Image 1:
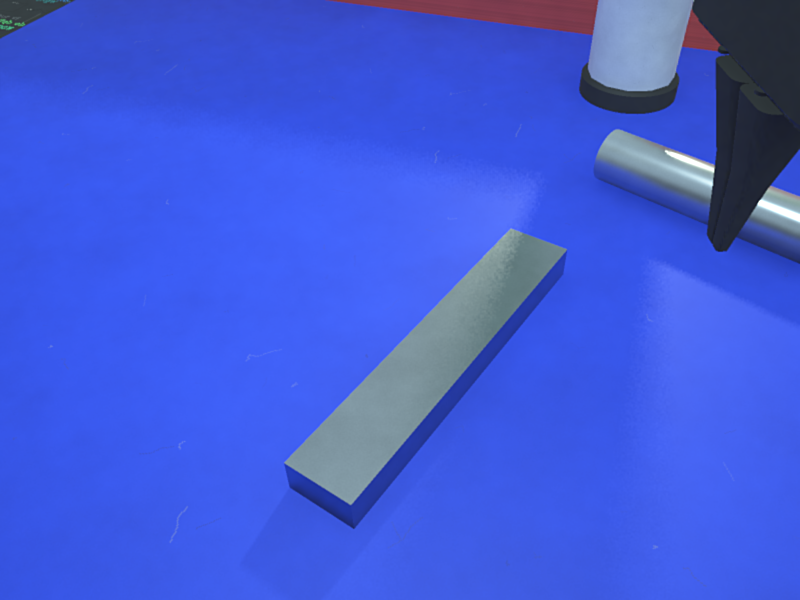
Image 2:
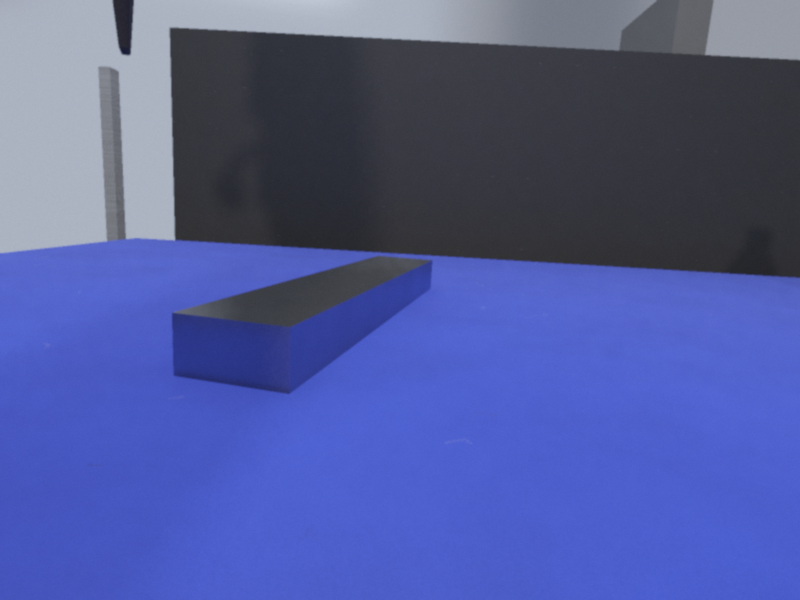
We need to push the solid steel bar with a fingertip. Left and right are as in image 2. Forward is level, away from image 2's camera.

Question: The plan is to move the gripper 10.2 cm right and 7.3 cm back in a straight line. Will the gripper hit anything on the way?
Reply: No
